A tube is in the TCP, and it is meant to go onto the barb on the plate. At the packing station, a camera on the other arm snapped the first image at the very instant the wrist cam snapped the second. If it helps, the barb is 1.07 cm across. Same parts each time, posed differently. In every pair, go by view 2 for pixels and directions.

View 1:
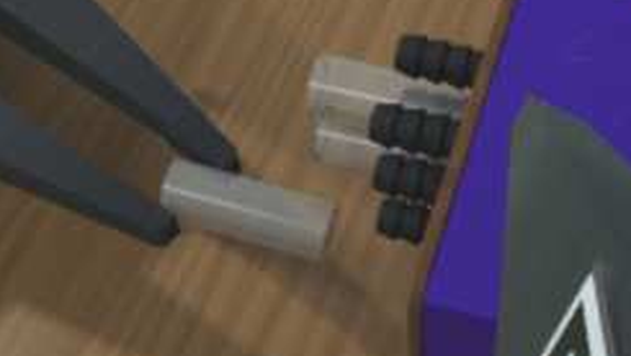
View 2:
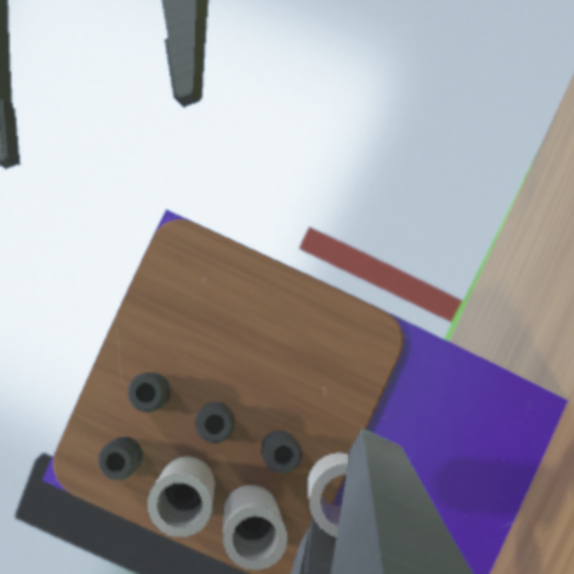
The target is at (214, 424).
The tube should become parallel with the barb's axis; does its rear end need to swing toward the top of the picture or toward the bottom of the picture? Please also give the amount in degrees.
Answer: down, 2°
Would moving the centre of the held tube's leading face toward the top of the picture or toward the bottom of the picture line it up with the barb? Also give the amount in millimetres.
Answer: up, 14.4 mm
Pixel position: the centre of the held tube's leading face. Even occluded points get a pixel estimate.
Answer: (339, 484)

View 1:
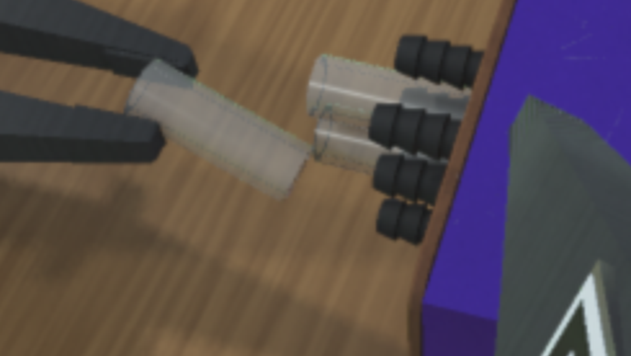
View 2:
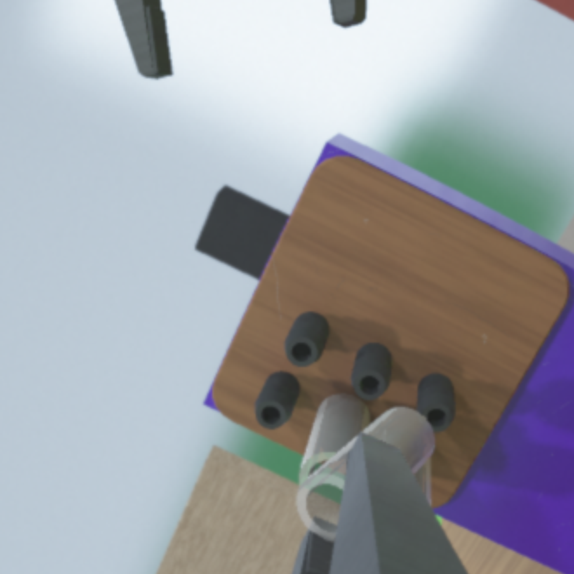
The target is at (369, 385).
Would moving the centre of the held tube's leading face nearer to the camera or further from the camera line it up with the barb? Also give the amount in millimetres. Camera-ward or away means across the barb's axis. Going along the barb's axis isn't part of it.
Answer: nearer, 5.0 mm
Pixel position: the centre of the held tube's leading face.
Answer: (405, 436)

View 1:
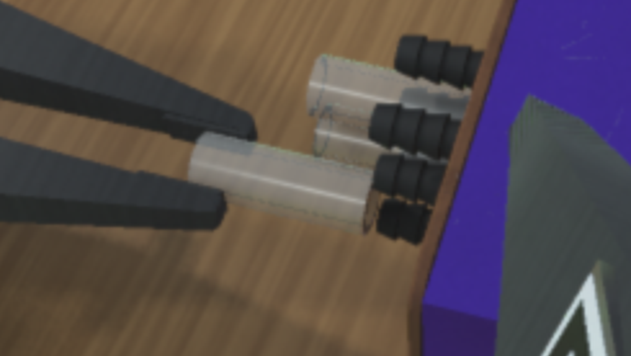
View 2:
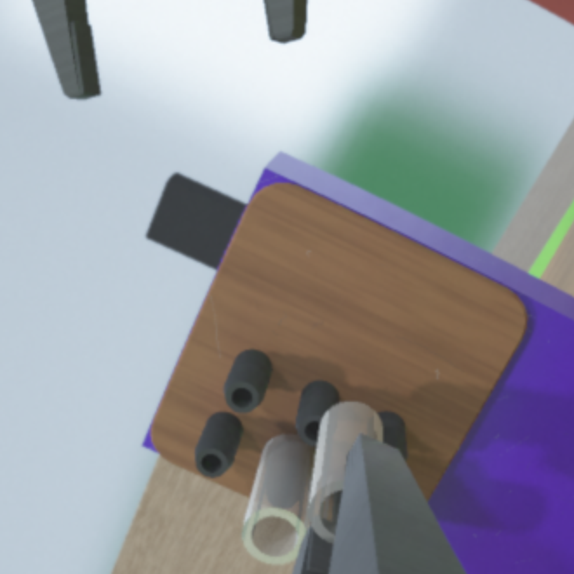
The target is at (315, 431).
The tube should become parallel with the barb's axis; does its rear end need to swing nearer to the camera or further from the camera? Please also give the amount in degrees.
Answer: 0°
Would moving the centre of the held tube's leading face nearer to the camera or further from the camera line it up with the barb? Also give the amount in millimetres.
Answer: further, 1.3 mm
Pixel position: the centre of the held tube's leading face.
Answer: (351, 430)

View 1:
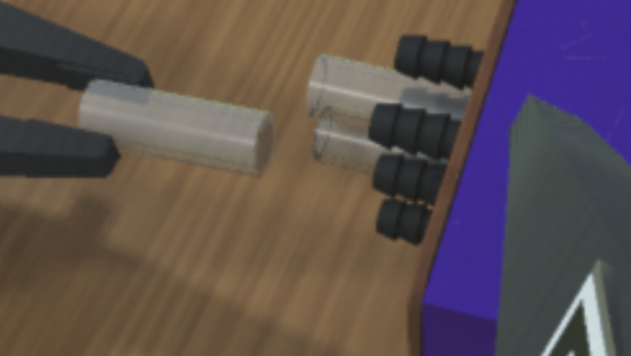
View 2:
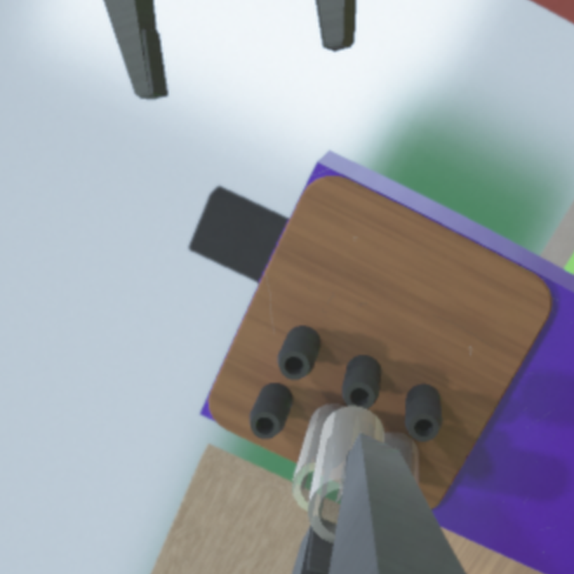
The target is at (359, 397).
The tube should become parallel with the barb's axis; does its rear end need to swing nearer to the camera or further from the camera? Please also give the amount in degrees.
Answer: further, 1°
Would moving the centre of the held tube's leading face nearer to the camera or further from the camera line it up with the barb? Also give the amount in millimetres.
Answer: 0.0 mm
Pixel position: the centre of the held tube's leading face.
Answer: (353, 435)

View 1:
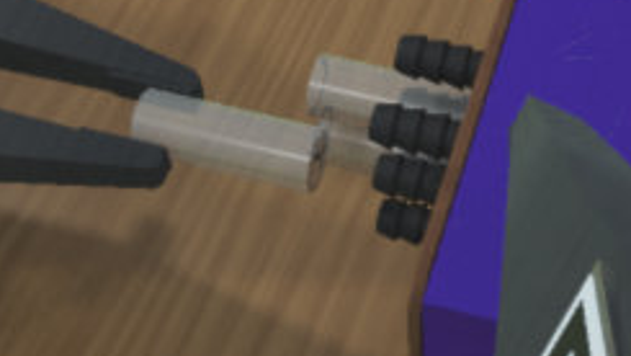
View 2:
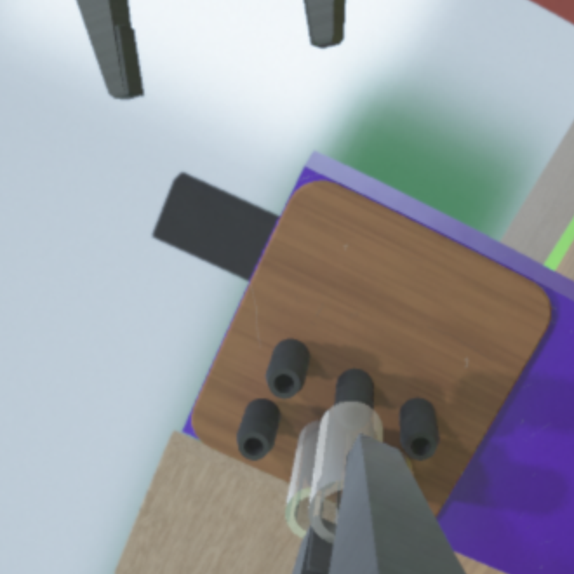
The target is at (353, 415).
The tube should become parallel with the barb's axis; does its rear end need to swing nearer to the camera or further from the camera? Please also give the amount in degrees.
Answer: 0°
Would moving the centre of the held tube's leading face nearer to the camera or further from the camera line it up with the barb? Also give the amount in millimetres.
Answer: further, 1.8 mm
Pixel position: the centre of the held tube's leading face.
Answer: (351, 430)
